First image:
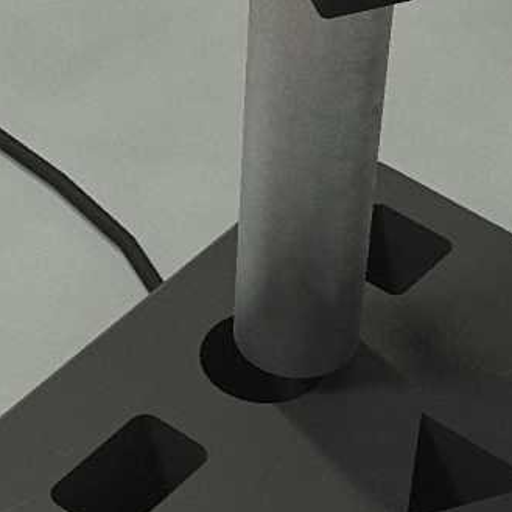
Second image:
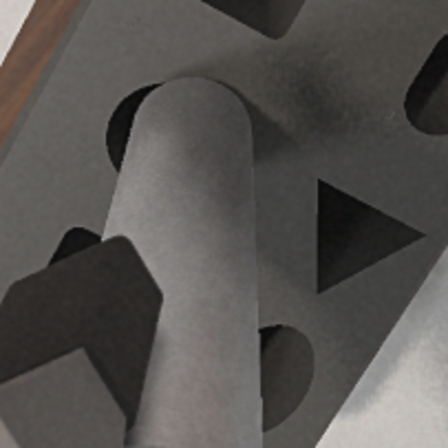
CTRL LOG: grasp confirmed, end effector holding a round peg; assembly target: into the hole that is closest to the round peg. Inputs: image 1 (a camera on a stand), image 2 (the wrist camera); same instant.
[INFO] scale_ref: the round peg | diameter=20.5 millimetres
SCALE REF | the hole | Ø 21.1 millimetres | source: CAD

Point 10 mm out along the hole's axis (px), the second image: (162, 161)
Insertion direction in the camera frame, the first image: [-0.04, 0.67, 0.74]
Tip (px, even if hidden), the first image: (296, 336)
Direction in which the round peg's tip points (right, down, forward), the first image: [-0.04, 0.66, 0.75]
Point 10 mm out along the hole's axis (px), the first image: (266, 312)
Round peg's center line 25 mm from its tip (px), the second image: (186, 189)
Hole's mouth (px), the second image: (166, 140)
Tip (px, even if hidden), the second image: (192, 131)
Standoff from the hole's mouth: 2.9 mm
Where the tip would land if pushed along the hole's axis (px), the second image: (193, 126)

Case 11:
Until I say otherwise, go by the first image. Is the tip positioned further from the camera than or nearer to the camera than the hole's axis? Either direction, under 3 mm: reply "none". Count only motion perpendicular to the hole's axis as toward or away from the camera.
none

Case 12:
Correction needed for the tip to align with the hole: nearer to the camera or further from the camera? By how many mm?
Nearer, 2.1 mm
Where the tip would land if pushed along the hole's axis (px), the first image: (295, 349)
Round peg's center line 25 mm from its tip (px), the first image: (304, 224)
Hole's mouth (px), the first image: (264, 356)

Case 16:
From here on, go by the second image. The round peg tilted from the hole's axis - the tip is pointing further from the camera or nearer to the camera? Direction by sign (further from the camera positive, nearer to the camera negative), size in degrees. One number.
0
